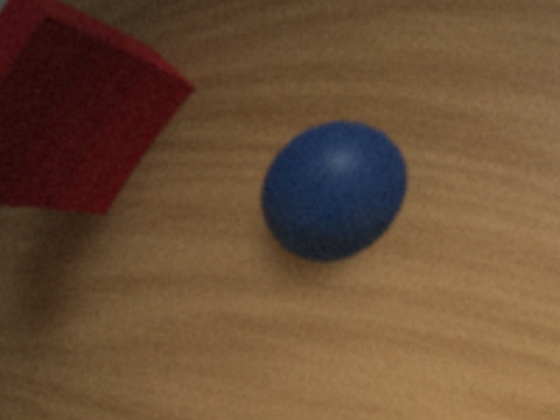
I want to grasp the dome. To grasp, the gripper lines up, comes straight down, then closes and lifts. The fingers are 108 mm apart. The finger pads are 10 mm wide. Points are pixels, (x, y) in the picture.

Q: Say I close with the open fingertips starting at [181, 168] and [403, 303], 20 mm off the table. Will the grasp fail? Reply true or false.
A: true
